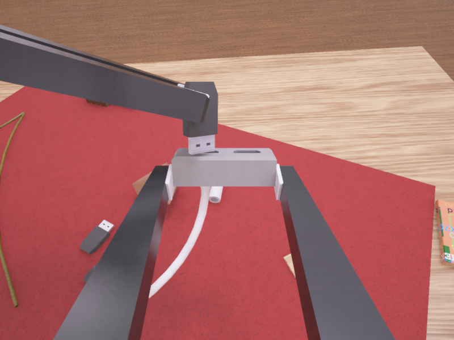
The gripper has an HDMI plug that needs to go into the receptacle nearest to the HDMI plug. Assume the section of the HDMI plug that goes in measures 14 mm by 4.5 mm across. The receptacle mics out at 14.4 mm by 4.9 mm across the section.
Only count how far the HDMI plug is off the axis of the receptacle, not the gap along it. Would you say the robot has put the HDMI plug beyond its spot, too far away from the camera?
No
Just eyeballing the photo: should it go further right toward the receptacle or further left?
It should go further right.
